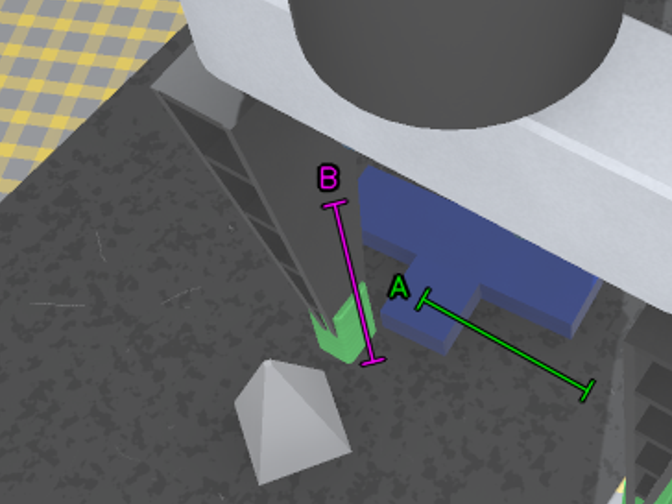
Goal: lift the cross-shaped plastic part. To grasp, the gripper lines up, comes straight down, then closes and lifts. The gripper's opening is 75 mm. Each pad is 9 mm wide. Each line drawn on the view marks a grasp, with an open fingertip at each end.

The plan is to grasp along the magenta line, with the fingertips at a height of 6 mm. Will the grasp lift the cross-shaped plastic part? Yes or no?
No
